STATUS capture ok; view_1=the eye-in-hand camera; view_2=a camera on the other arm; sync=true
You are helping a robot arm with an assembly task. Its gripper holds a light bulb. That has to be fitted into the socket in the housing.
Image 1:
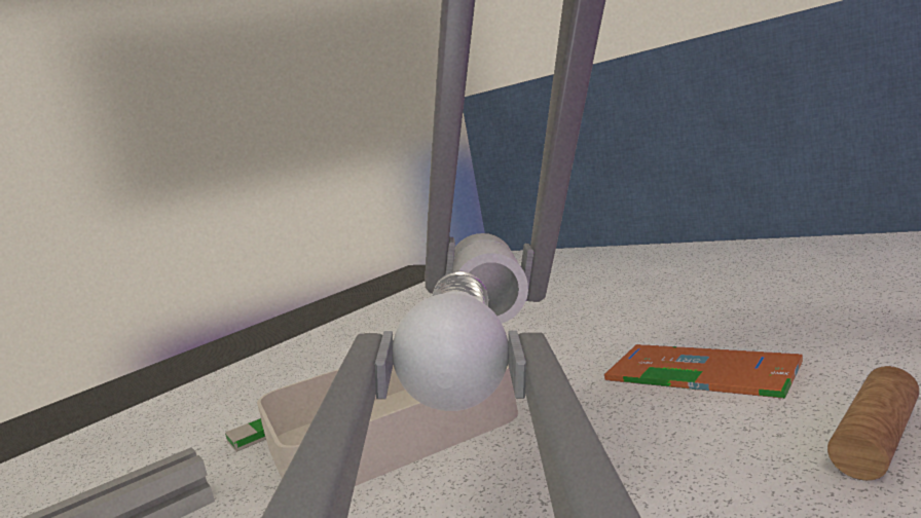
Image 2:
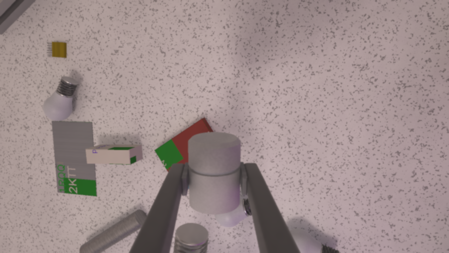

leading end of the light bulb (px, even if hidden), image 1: [460, 297]
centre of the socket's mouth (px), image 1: [490, 289]
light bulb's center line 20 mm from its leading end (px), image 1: [455, 325]
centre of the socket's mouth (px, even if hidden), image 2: [214, 201]
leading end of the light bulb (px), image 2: [192, 232]
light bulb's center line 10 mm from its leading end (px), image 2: [190, 249]
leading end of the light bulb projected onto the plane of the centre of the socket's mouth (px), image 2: [191, 203]
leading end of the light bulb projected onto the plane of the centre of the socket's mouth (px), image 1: [457, 282]

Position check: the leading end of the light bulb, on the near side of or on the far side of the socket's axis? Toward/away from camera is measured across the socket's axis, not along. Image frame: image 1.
near side

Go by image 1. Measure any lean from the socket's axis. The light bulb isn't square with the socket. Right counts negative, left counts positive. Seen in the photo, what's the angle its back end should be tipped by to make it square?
-8°

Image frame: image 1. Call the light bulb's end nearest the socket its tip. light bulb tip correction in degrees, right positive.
-8

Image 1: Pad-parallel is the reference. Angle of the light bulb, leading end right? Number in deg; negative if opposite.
5

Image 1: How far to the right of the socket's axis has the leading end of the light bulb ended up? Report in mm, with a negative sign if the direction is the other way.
-9.5

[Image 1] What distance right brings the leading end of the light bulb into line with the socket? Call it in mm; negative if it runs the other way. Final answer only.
9.5
